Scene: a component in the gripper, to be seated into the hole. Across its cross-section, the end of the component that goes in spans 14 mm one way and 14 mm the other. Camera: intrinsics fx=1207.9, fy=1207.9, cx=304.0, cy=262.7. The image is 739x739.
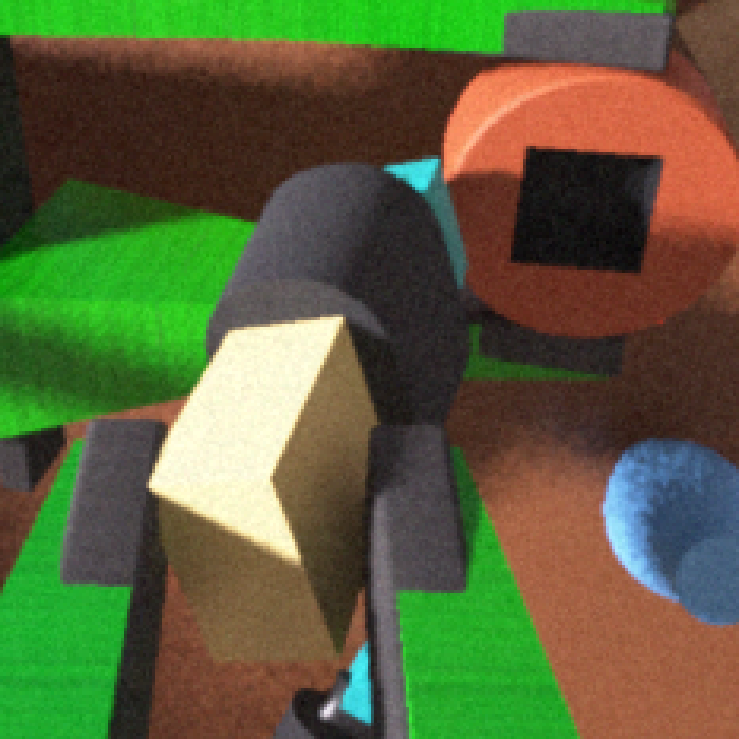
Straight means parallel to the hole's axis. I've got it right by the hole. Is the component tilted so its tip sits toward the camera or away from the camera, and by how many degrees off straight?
Tip away from the camera, 2°
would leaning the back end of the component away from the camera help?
yes
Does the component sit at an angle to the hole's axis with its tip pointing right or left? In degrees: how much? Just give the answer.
Right, 9°
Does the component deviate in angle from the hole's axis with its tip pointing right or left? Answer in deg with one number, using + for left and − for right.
-9
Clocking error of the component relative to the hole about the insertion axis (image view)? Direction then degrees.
CCW 20 deg
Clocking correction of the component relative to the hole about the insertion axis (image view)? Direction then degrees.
CW 20 deg
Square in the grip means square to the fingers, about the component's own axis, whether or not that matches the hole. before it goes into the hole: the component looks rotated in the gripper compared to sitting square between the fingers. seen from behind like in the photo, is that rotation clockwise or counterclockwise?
counterclockwise
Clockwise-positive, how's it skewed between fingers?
-20°
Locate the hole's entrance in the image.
(584, 211)
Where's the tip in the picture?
(398, 218)
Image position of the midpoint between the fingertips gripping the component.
(267, 485)
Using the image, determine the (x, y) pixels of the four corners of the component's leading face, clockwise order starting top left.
(330, 177), (438, 158), (466, 259), (361, 273)
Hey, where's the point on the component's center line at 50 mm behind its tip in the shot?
(278, 488)
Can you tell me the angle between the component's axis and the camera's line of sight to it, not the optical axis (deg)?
30°
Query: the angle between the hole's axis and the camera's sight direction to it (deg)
29°
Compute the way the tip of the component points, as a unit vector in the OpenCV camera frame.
[0.27, -0.49, 0.83]
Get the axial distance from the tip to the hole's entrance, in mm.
3.0 mm
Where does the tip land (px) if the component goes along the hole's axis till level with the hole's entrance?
(399, 206)
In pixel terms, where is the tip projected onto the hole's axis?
(586, 223)
